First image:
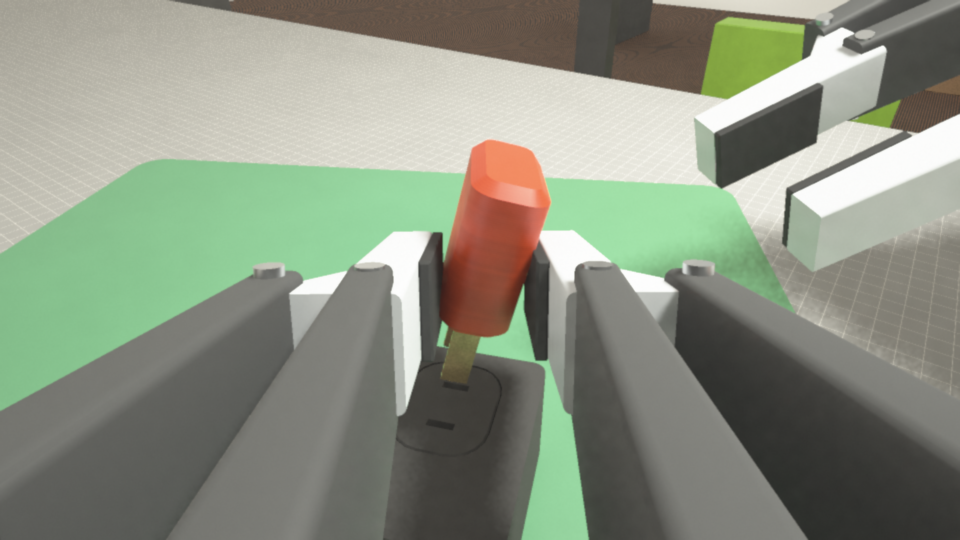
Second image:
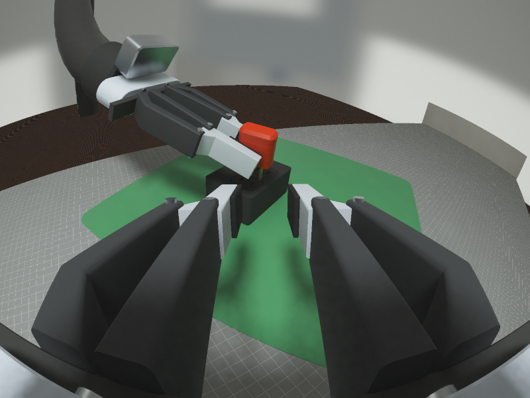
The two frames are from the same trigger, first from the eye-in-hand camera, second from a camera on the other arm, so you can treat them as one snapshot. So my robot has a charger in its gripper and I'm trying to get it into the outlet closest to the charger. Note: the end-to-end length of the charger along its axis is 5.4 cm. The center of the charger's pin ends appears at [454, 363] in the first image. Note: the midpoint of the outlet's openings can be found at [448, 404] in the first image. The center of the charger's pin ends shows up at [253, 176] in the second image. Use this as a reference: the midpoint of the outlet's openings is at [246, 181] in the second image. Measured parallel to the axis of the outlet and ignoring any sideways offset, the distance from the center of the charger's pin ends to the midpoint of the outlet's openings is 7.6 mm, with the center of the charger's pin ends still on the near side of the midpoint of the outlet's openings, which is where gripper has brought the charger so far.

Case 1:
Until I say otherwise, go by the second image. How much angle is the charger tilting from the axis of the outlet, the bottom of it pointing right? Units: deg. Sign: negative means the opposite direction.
0.4
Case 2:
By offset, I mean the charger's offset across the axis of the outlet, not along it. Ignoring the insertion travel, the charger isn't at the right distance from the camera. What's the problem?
It's too close to the camera.
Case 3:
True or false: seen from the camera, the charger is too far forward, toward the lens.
True
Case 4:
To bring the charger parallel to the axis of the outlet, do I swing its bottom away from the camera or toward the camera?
Toward
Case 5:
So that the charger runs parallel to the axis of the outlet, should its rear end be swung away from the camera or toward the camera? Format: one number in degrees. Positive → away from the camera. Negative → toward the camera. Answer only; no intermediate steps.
15.0
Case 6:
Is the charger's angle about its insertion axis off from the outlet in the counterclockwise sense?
Yes.
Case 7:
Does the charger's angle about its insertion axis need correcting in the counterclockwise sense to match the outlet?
No.
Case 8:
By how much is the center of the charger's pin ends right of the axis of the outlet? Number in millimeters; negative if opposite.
6
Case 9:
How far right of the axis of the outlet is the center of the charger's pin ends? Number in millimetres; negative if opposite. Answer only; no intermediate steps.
6
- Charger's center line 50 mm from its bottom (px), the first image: [507, 178]
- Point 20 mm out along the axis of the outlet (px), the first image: [444, 343]
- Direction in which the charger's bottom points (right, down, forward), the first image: [-0.24, 0.84, 0.48]
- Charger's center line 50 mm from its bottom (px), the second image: [258, 132]
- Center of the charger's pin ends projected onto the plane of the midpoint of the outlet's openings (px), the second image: [252, 183]
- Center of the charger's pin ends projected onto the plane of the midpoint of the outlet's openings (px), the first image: [455, 385]
